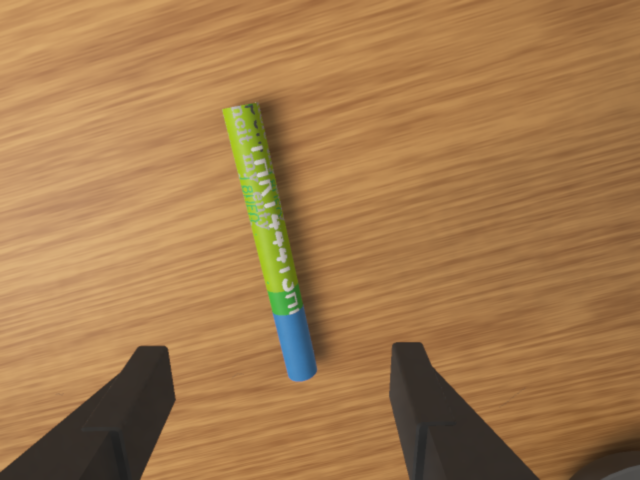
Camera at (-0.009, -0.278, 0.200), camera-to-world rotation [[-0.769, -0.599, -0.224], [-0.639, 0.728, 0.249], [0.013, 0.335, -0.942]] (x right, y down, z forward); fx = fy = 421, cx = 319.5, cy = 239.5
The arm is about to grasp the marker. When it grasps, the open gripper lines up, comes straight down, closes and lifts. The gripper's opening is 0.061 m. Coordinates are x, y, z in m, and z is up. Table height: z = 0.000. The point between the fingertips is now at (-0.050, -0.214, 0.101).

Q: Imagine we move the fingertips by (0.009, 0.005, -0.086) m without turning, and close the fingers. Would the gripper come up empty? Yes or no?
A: Yes

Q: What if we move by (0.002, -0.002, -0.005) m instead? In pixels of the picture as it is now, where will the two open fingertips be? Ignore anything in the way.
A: (176, 352) and (386, 349)

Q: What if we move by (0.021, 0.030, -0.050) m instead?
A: (124, 315) and (278, 313)

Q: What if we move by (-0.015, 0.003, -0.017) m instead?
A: (223, 371) and (409, 368)
